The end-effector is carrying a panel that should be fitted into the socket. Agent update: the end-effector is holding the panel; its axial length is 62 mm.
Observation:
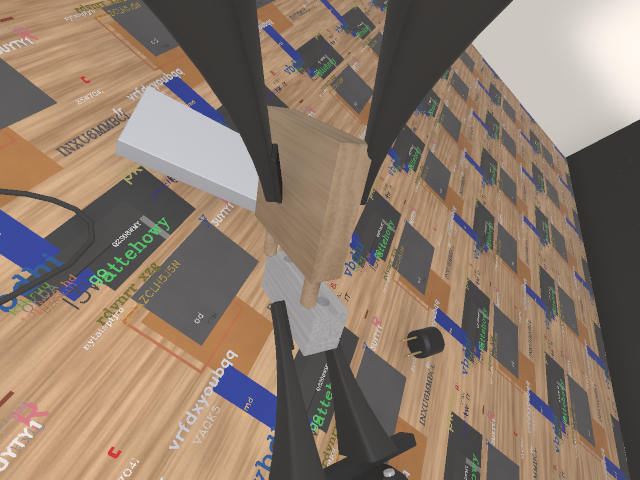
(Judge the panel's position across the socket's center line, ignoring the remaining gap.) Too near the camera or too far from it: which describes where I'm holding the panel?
Too near the camera.

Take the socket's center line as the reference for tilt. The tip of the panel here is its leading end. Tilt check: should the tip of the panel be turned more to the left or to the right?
left

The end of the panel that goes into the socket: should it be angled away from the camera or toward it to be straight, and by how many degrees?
Toward the camera, 2°

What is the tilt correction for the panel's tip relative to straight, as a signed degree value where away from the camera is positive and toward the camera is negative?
-2°

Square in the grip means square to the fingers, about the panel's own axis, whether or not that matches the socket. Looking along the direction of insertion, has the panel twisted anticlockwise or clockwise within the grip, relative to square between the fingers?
anticlockwise

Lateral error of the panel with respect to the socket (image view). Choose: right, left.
Left

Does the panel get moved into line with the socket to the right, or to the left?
right

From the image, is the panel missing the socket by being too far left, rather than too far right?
Yes
